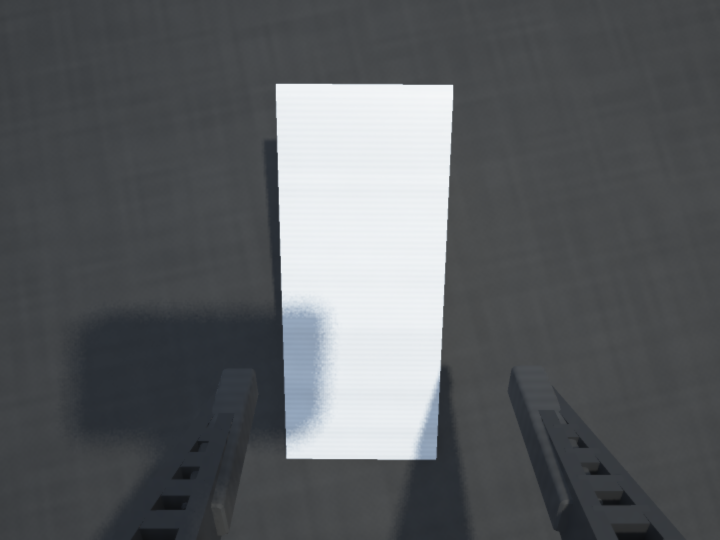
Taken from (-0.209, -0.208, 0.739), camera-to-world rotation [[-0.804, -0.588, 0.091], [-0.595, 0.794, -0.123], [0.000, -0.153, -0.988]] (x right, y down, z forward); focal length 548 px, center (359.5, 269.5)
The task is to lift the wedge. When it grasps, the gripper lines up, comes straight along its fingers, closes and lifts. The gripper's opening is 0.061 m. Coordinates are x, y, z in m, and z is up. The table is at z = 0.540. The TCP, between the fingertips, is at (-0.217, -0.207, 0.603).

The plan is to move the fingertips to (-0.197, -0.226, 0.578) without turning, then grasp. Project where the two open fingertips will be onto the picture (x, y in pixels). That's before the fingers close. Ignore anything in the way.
(261, 284) and (468, 282)

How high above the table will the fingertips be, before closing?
0.038 m

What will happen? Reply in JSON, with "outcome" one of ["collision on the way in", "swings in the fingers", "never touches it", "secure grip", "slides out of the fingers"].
{"outcome": "never touches it"}

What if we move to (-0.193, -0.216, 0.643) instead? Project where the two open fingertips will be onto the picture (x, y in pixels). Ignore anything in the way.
(142, 269) and (488, 266)

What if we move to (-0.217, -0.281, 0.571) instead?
(419, 186) and (611, 184)
